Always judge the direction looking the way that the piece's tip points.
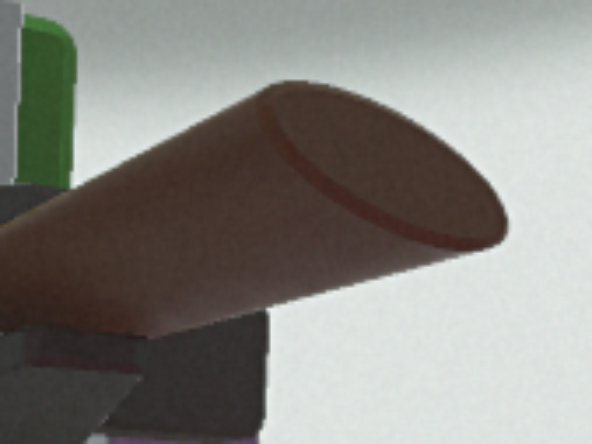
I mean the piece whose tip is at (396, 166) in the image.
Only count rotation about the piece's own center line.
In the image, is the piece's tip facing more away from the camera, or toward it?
Toward
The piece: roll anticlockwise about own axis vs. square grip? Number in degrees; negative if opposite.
16
